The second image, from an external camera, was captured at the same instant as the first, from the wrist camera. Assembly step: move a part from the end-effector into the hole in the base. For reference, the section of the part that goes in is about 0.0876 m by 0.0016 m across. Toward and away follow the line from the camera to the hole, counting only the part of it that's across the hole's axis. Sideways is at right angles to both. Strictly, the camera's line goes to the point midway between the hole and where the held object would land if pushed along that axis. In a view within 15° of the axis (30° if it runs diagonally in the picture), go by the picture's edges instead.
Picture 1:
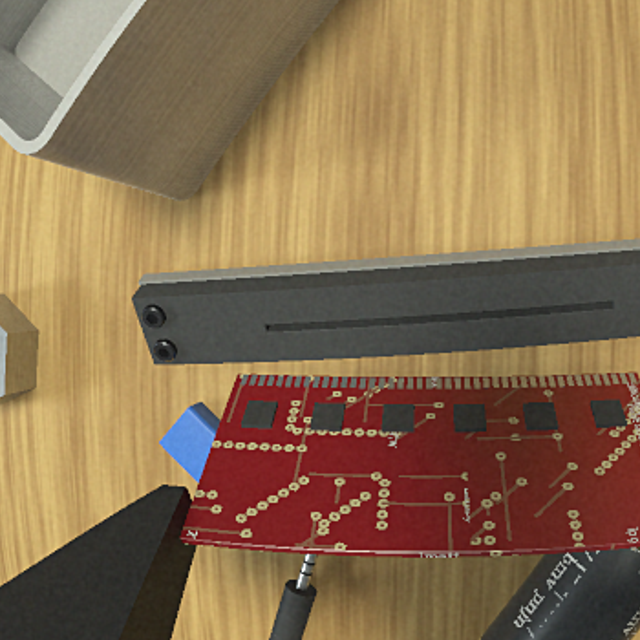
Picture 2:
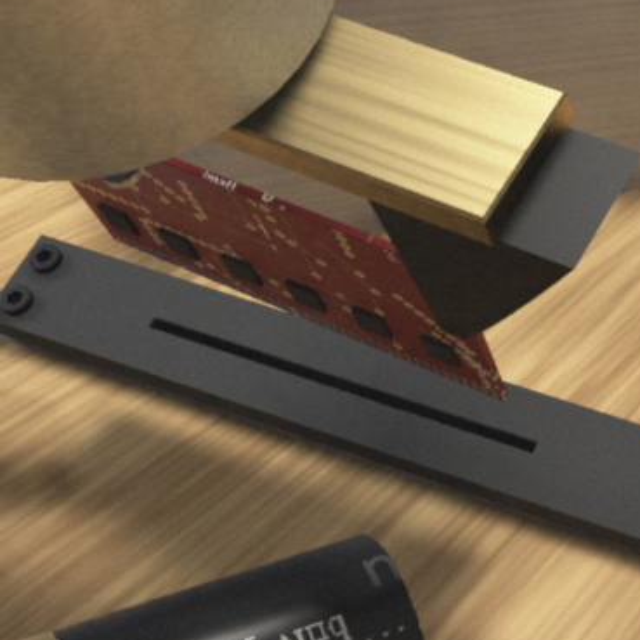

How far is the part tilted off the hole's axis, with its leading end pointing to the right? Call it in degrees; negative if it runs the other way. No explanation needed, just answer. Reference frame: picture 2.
1
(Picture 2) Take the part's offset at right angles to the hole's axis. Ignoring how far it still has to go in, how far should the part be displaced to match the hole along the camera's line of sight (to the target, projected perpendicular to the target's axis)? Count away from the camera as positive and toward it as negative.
-0.8 mm
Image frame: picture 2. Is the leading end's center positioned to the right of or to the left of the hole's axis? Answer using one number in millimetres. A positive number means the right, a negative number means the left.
1.2
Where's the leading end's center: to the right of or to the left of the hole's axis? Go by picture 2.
right
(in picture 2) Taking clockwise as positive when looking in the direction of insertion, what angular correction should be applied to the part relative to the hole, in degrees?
-5°
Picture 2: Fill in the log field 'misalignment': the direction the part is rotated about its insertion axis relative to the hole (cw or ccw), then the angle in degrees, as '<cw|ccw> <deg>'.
cw 5
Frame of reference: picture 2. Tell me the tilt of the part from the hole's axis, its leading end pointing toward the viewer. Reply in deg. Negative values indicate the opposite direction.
-1
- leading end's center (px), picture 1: (437, 379)
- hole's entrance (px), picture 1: (438, 319)
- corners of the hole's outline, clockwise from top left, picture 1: (270, 325), (608, 301), (607, 309), (272, 332)
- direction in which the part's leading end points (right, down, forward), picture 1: [-0.01, -0.46, 0.89]
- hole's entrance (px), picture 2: (336, 382)
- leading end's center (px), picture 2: (303, 314)
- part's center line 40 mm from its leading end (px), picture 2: (232, 199)
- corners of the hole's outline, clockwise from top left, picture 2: (160, 319), (530, 440), (525, 450), (154, 328)
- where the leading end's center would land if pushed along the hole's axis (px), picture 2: (339, 376)
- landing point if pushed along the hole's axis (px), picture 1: (437, 314)
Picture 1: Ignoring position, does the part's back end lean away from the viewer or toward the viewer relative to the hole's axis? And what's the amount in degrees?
away, 1°
